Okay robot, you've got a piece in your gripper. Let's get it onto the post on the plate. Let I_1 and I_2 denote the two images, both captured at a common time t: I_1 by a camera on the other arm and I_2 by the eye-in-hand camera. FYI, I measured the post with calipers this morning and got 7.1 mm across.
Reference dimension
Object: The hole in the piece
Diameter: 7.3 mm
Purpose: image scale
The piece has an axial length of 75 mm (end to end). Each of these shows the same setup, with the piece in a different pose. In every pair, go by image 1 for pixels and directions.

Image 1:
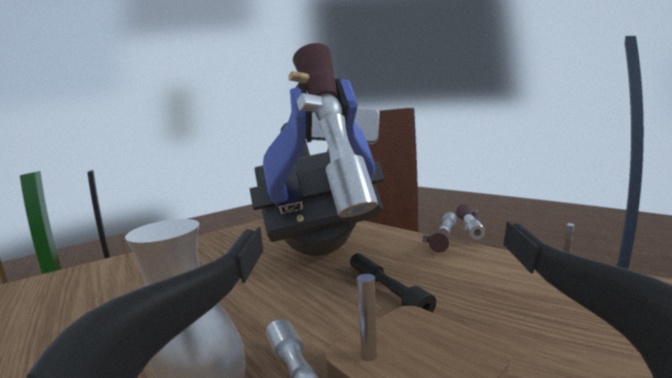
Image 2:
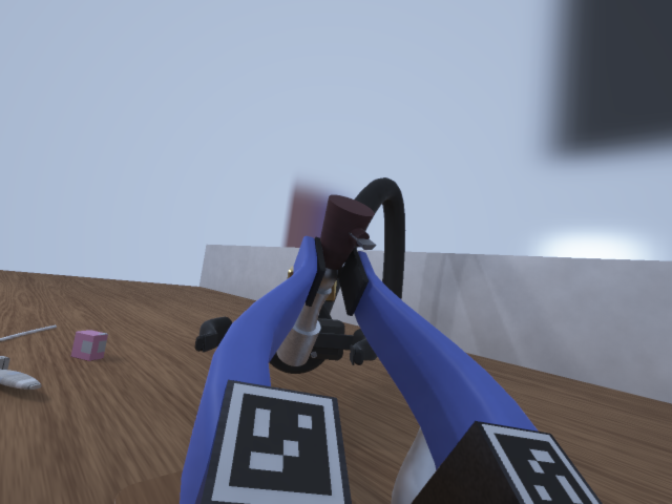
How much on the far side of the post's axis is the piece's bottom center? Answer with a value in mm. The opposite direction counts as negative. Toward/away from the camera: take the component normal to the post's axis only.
-4
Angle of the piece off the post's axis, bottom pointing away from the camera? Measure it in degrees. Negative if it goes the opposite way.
-29.3

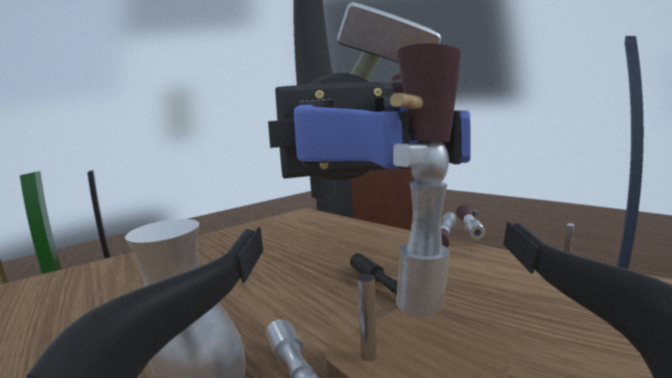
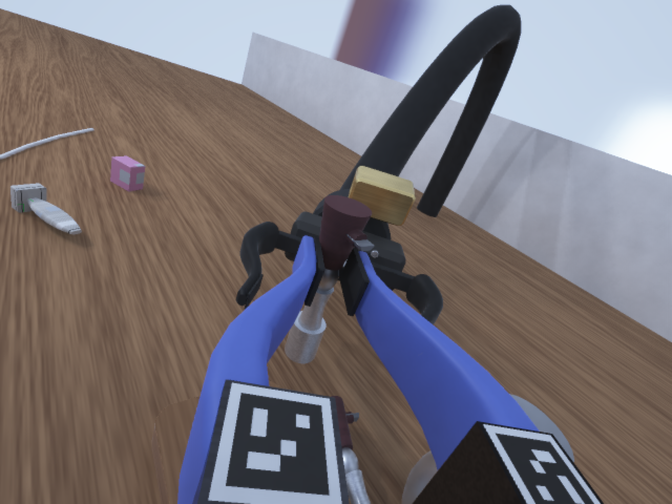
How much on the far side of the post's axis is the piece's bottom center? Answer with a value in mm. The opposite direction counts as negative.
-27
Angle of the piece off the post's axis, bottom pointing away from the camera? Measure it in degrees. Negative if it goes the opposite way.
-1.7

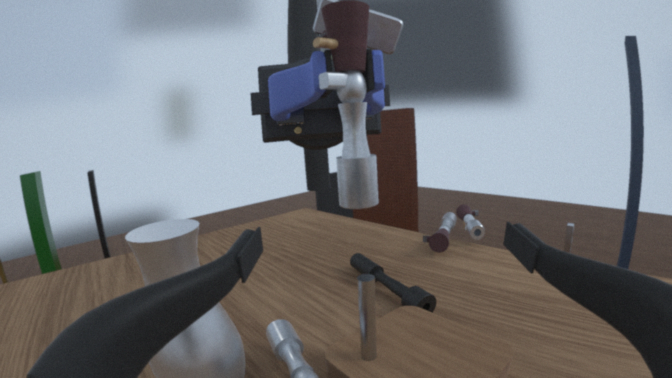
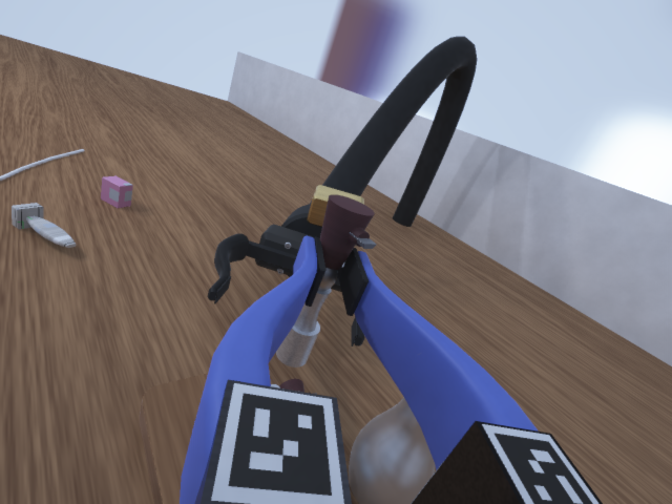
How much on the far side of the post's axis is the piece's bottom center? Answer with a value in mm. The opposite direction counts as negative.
5
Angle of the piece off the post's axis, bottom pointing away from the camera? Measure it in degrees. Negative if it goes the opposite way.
1.0

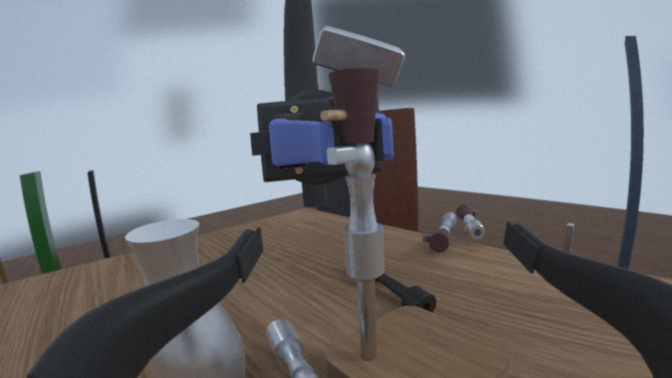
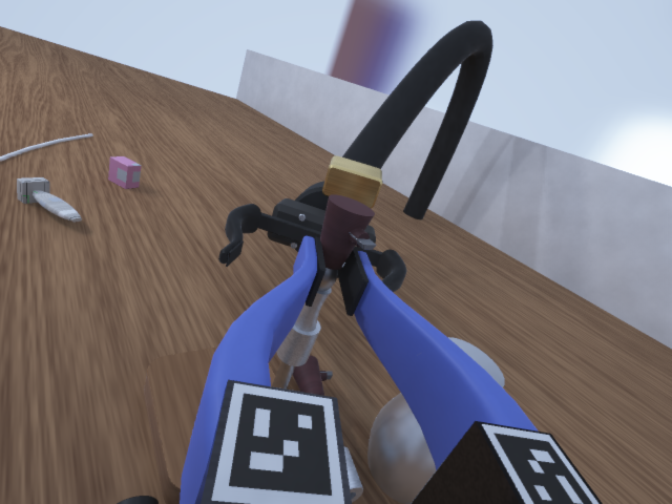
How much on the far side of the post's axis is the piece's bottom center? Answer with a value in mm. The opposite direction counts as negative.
0
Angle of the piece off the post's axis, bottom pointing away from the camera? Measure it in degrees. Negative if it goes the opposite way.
0.0

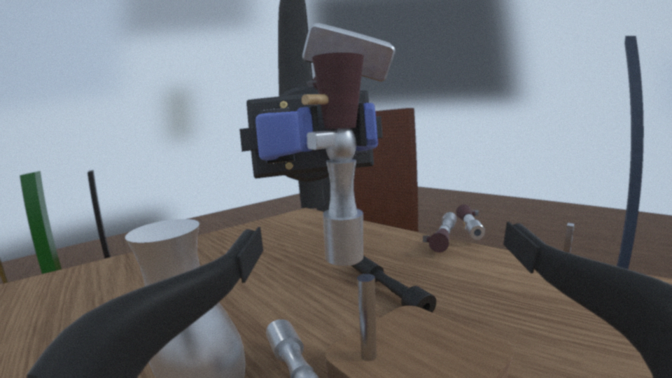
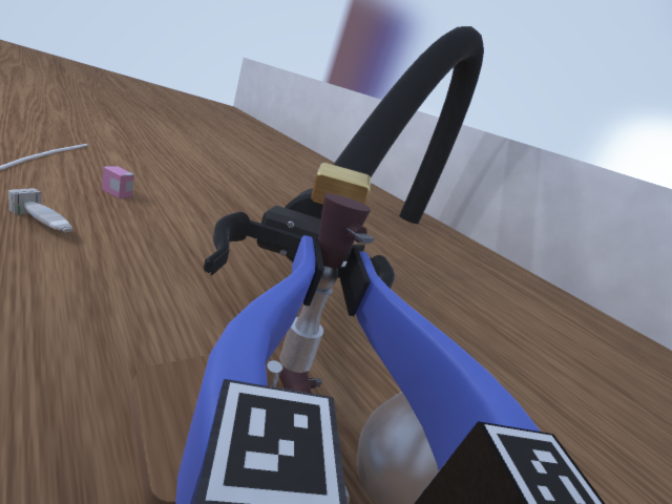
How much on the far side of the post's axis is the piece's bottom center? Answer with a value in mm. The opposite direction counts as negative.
2
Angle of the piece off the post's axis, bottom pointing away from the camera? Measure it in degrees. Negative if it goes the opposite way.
3.4
